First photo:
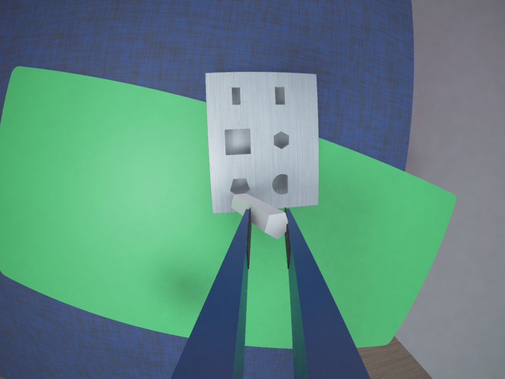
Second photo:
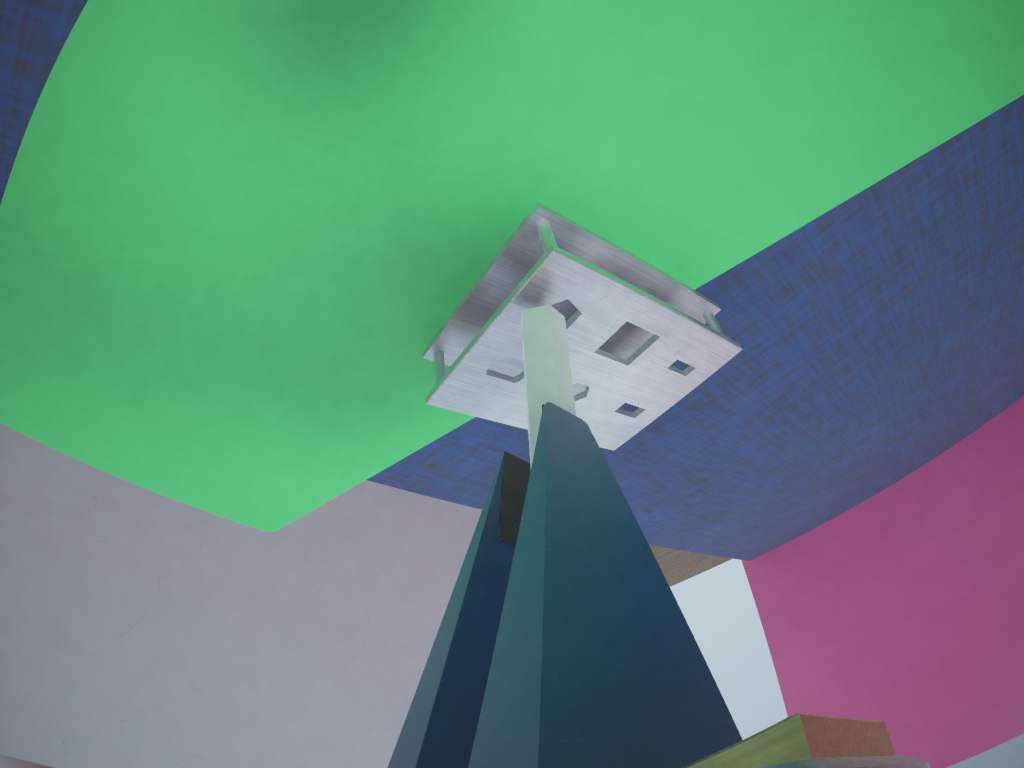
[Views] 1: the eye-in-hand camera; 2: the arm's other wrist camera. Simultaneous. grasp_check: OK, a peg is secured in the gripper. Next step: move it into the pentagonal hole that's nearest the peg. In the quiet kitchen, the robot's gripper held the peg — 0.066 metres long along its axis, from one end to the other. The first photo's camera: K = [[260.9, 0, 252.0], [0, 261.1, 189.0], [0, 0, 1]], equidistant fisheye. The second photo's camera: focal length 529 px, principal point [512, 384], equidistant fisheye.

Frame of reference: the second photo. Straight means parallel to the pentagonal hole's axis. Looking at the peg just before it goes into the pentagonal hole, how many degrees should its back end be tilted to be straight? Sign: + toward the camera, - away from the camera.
+10°

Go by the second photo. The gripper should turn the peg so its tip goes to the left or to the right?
So the tip goes to the left.

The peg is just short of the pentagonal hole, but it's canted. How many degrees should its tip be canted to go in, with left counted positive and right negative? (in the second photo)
+8°

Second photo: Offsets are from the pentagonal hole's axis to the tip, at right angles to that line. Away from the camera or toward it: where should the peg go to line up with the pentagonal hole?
Away from it

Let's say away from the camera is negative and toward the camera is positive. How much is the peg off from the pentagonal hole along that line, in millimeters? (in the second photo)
+8.9 mm
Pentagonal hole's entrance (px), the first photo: [239, 187]
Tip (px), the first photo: [240, 202]
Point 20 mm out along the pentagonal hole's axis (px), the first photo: [242, 192]
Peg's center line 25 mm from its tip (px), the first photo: [251, 209]
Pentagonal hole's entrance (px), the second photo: [559, 316]
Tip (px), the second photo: [540, 317]
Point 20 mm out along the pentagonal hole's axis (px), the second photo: [571, 356]
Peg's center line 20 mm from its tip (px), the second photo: [545, 367]
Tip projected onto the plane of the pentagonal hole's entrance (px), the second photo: [537, 305]
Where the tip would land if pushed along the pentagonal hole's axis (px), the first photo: [239, 200]

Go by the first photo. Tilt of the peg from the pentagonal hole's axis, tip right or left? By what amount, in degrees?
12 deg left

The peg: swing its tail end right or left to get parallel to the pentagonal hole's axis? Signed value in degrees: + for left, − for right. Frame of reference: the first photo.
12
